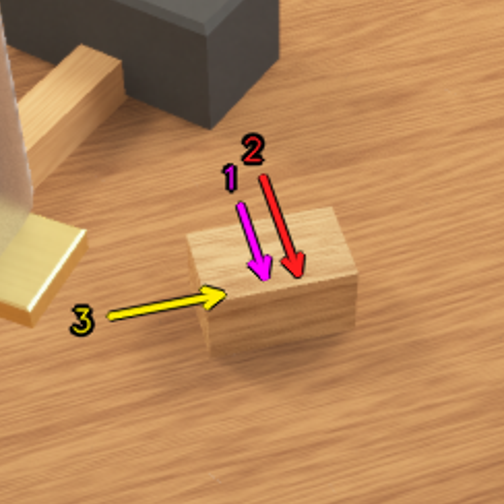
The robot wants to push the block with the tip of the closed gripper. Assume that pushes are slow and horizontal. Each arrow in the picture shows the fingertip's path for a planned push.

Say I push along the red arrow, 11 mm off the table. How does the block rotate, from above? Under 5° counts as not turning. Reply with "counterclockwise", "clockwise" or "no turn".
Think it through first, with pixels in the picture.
The push goes from (263, 177) to (298, 273).
In the picture, it goes mostly down.
The center of mass is at (271, 281). Projected to the push's height, it's at (271, 290).
The push's line passes right of the center of mass.
Pushing down, right of the center of mass, turns it clockwise.
Answer: clockwise
